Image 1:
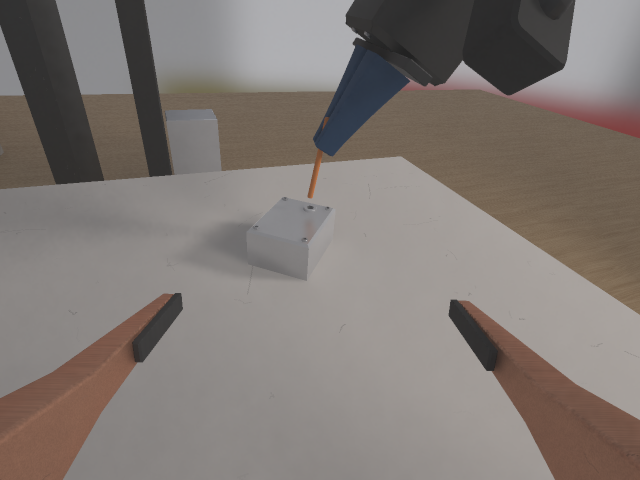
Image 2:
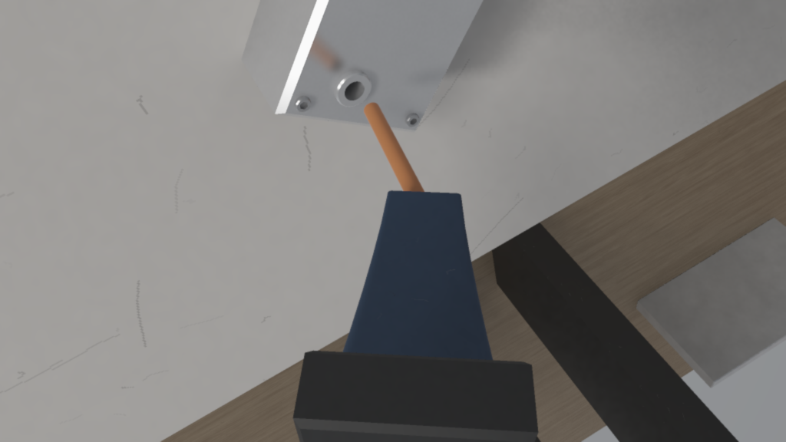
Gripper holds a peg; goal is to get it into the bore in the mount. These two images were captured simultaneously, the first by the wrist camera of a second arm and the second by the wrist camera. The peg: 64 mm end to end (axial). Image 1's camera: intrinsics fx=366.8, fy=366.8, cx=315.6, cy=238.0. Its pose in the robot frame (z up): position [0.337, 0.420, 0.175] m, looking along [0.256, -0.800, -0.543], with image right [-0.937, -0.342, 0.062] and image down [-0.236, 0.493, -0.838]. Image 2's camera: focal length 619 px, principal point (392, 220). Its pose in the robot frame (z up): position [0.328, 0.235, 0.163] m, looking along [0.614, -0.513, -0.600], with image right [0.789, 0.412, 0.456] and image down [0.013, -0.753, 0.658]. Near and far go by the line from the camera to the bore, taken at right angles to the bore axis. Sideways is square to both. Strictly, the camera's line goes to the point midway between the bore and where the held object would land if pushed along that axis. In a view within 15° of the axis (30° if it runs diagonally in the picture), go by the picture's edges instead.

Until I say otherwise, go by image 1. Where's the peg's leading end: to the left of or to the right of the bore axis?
Left

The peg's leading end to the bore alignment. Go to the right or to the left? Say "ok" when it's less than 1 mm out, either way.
ok

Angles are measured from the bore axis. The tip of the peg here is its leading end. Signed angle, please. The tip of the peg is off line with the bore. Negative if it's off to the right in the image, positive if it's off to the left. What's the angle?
9°
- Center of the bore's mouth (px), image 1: (310, 207)
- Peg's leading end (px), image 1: (309, 197)
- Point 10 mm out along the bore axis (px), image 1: (310, 196)
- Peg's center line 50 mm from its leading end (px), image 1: (323, 136)
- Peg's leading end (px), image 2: (371, 108)
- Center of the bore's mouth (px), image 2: (354, 91)
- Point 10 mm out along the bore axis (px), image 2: (370, 111)
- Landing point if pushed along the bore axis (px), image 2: (356, 90)
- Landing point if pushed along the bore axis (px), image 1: (309, 207)

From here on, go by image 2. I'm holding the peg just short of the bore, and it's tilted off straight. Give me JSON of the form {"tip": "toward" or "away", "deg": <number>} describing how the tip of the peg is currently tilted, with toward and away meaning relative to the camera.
{"tip": "away", "deg": 5}

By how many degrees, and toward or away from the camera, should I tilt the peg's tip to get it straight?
5 degrees, toward the camera.
